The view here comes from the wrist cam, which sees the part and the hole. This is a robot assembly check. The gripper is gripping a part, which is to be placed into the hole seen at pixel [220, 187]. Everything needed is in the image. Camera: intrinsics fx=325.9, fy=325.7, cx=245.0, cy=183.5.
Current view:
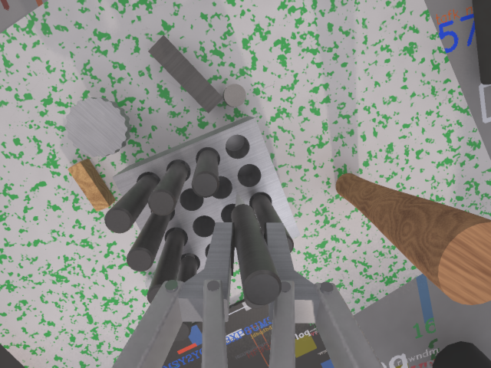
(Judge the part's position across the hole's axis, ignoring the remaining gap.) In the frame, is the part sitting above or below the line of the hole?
Below
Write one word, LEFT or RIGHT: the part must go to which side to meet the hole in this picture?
LEFT
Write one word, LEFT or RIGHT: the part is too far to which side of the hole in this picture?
RIGHT
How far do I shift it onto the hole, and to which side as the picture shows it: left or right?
10.9 mm to the left
